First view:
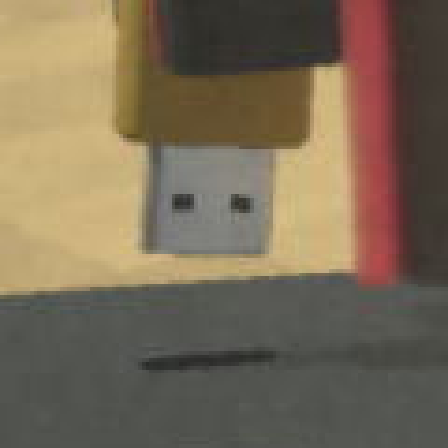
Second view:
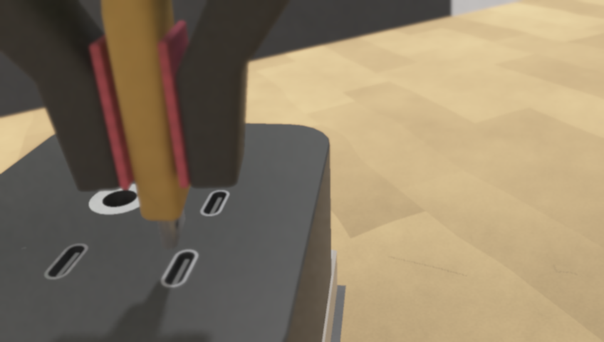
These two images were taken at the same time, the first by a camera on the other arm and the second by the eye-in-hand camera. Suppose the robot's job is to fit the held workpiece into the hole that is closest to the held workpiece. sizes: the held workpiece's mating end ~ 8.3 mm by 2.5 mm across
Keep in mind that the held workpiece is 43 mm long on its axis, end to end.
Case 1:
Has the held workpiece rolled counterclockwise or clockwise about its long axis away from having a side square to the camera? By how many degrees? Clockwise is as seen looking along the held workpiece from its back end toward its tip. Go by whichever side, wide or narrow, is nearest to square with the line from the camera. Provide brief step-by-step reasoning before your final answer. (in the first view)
Across its tip, its midline runs from (139, 251) to (268, 253)
Square to the camera, that would run from (138, 248) to (270, 255)
So it's rolled about 13° counterclockwise
Answer: Counterclockwise, 13 degrees
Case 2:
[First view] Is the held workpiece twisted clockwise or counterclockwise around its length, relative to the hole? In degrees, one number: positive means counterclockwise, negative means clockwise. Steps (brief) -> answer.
Across its tip, its midline runs from (139, 251) to (268, 253)
Matched to the hole, that would run from (138, 249) to (270, 254)
So it's rolled about 8° counterclockwise
Answer: 8
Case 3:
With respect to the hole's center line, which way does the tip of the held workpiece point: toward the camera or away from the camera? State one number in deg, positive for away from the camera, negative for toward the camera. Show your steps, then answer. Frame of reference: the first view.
If it were straight, the held workpiece would be seen about 76° from end-on
It's seen about 80° from end-on
Its back end leans 80 - 76 = 4° away from the camera, so its tip points toward the camera
Answer: -4
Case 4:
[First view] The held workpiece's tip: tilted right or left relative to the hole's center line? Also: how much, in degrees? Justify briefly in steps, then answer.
Tip at (204, 252)
10 mm back along its center line: (213, 92)
If it were straight, that would be at (196, 94)
The difference has a component of 16.8 px right
At about 16.36 px/mm, that's 16.8 / 16.36 = 1.0 mm
Its back end leans asin(1.0 / 10) = 6° that way, so its tip points left
Answer: Left, 6 degrees
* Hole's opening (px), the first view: (209, 361)
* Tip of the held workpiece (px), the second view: (174, 232)
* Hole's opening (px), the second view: (180, 267)
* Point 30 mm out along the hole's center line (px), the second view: (149, 95)
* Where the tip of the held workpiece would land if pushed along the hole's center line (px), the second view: (180, 268)
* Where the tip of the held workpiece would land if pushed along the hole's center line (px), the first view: (210, 360)
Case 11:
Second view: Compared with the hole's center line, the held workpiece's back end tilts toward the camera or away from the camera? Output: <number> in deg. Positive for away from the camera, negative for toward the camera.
-7
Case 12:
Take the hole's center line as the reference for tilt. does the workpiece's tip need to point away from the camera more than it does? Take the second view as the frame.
no
